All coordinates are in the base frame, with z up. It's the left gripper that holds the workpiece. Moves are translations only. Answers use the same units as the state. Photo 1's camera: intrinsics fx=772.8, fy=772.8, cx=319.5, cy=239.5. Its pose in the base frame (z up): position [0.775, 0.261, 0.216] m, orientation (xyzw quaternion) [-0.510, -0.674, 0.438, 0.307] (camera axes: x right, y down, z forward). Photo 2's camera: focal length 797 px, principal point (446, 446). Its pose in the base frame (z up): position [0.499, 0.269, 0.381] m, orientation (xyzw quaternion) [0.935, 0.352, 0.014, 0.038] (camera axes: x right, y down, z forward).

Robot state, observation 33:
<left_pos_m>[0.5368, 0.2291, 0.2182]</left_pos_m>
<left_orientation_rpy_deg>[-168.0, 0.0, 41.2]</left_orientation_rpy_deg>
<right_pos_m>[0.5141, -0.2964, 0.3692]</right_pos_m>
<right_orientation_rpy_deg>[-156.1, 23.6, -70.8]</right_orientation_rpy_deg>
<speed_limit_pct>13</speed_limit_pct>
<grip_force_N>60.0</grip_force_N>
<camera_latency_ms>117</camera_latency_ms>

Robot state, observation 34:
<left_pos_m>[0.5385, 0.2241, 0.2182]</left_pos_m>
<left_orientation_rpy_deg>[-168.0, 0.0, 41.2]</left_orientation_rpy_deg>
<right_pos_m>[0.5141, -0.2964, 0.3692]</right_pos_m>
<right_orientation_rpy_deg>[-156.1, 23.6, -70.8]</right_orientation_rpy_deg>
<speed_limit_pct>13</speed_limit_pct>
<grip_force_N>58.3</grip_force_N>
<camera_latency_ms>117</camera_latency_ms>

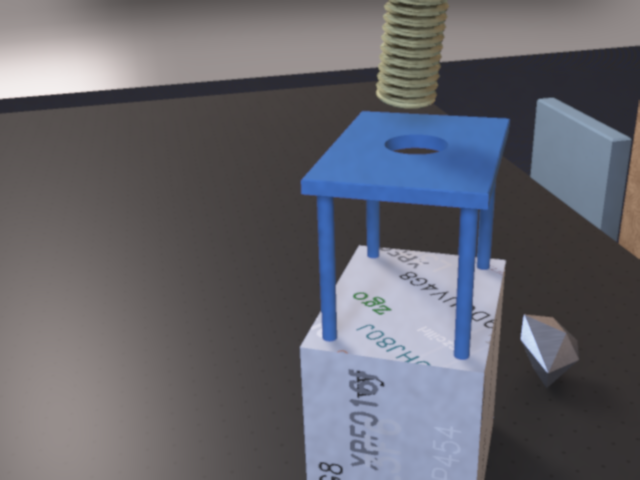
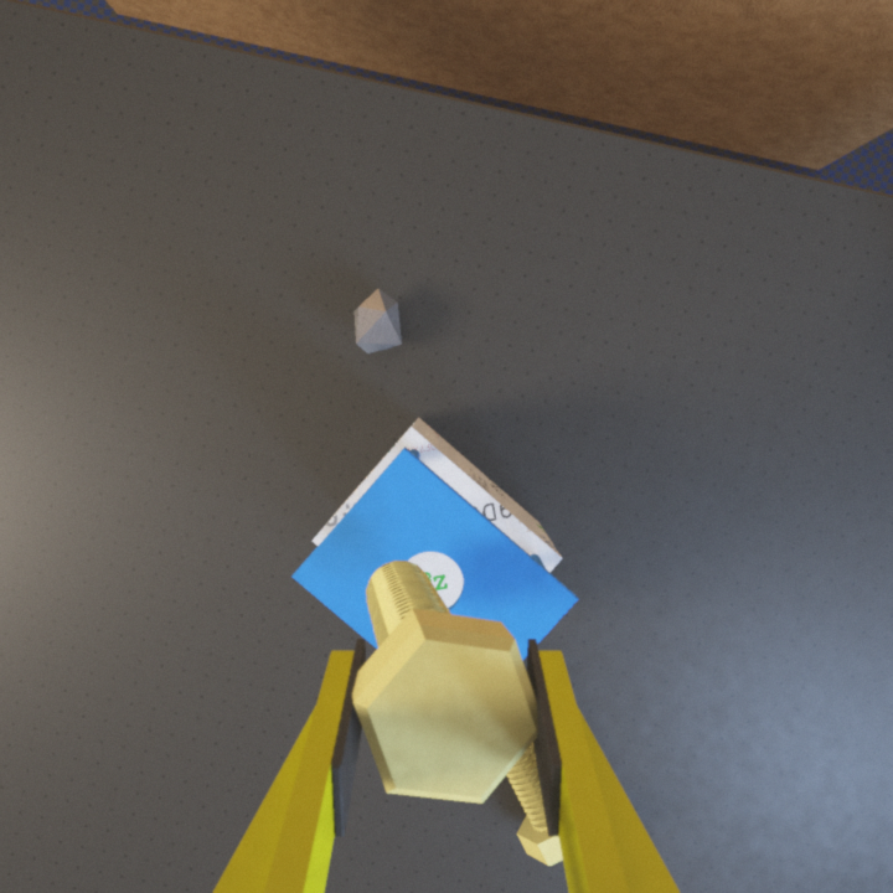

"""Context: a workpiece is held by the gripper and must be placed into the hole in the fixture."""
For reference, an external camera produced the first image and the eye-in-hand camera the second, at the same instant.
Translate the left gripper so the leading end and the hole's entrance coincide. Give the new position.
[0.5461, 0.2293, 0.2049]

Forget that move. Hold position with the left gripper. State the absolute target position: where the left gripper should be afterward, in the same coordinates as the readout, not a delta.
[0.5385, 0.2241, 0.2182]

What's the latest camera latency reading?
117 ms
